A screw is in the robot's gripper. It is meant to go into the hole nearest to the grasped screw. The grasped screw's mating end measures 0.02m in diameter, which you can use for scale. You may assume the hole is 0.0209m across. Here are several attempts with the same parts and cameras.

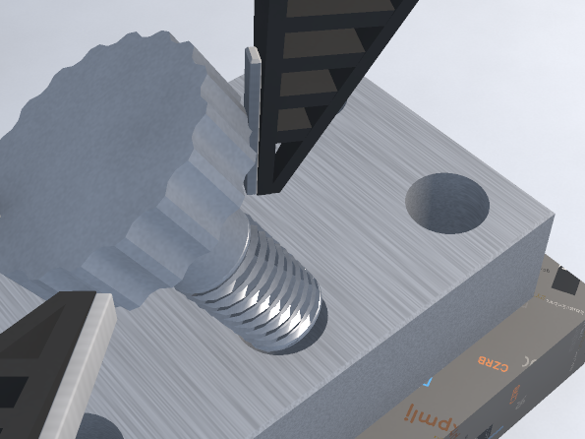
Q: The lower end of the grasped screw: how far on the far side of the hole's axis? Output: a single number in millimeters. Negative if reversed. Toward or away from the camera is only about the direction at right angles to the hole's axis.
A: -4
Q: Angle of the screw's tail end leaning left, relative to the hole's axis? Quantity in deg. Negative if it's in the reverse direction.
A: 29

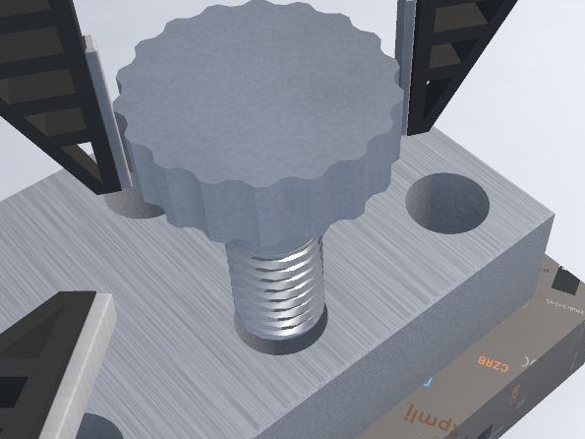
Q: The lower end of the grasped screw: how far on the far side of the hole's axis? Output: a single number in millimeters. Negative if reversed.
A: 0
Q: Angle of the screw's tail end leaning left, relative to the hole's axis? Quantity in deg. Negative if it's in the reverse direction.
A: 0

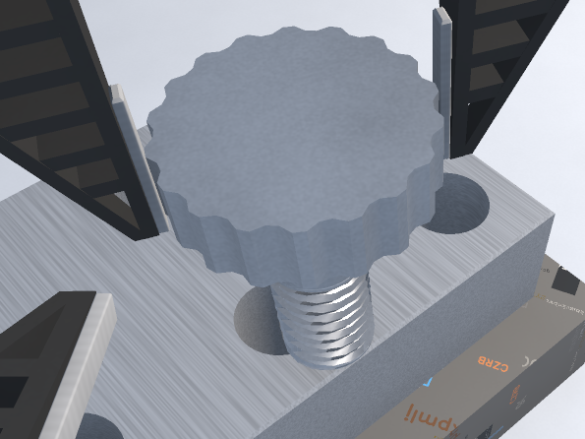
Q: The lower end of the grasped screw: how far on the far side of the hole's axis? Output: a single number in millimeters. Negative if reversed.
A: -9
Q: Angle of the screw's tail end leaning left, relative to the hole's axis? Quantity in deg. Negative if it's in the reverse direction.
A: 5

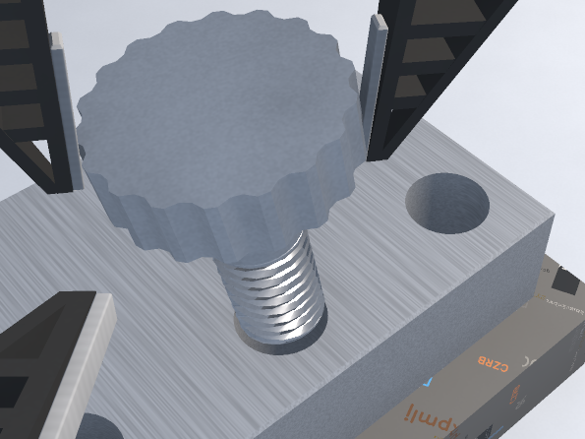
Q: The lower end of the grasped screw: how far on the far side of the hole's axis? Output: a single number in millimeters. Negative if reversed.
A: 0
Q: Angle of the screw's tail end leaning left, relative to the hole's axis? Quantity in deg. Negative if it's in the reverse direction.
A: 8

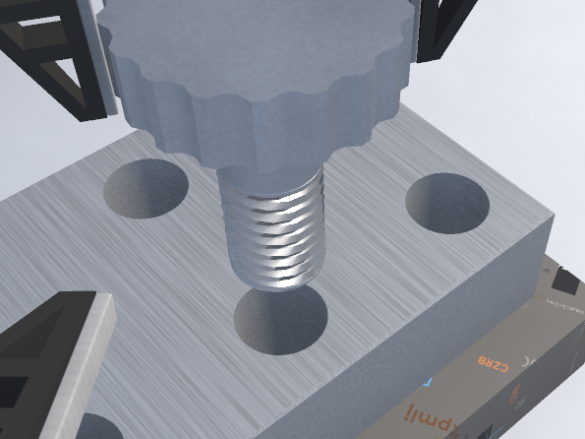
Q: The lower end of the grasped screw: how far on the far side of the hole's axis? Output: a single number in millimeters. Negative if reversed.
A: 0
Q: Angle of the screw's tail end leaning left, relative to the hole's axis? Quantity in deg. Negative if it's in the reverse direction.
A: 0
